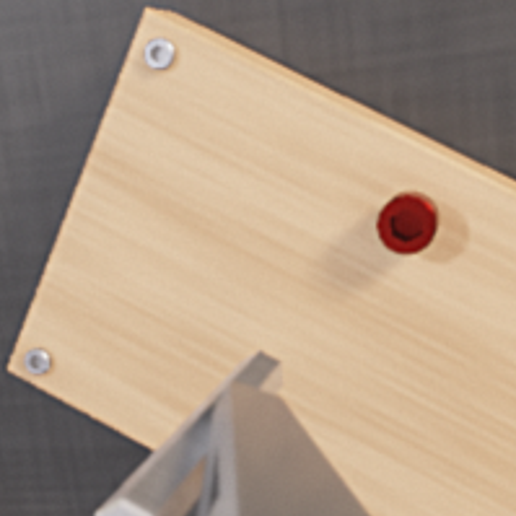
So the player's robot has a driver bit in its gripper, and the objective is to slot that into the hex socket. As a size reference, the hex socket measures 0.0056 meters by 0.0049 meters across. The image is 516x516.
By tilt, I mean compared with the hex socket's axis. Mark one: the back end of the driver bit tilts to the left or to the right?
left
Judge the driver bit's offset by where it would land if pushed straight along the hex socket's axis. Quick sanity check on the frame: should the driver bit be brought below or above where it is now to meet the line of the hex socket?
Above
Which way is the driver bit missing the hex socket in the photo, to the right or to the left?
It's missing it to the left.
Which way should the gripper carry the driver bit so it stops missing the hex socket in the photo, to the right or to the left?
It should carry it to the right.
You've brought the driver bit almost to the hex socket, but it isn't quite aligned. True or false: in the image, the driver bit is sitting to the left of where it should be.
True
